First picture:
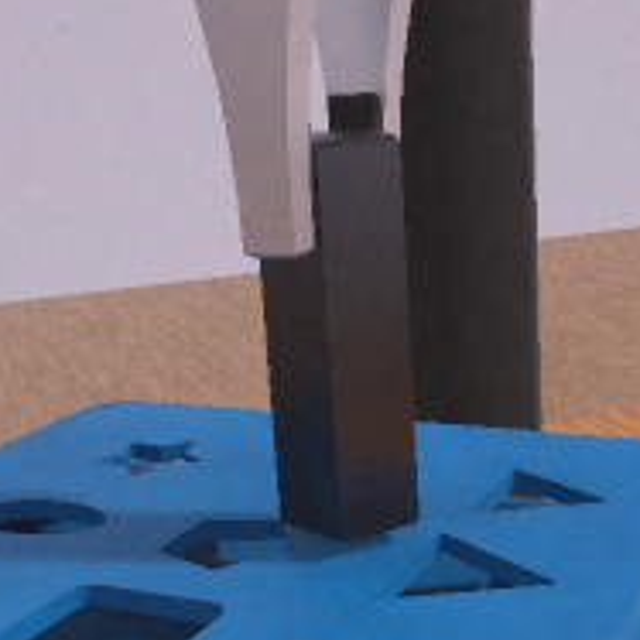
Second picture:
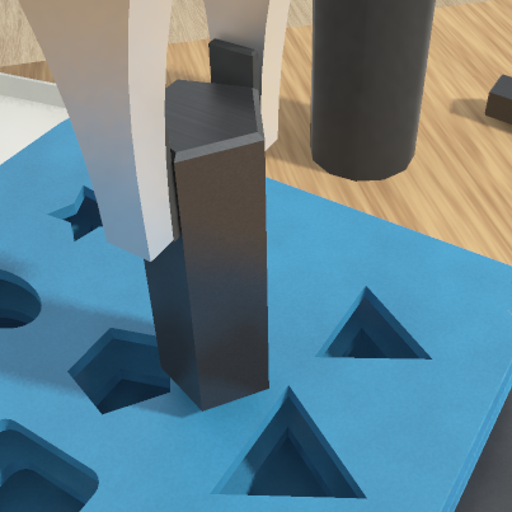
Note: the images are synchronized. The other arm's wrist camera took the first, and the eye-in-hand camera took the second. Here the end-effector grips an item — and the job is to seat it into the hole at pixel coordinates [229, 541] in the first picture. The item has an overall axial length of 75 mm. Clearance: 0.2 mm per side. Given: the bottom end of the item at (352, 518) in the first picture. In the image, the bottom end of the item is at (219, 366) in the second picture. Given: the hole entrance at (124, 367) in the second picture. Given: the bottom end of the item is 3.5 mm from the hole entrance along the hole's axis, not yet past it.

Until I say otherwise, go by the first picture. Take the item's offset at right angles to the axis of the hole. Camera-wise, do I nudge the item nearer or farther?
farther

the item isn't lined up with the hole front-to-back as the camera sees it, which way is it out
forward, toward the camera

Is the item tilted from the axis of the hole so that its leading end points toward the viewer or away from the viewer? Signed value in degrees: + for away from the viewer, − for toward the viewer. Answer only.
0

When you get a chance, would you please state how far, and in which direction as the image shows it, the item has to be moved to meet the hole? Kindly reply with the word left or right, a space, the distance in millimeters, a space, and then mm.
left 25 mm

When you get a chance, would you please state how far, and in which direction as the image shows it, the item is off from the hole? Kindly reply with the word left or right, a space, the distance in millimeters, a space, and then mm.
right 25 mm
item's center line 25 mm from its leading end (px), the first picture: (345, 397)
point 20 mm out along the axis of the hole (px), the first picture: (221, 446)
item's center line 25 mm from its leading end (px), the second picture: (213, 297)
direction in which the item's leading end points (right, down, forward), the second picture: [0.04, 0.76, 0.65]
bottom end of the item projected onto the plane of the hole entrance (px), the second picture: (220, 375)
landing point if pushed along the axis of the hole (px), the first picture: (353, 534)

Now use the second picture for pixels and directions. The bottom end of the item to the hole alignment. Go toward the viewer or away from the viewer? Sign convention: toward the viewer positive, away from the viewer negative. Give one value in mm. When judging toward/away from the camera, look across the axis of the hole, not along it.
-8

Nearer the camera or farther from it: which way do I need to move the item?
Farther from it.
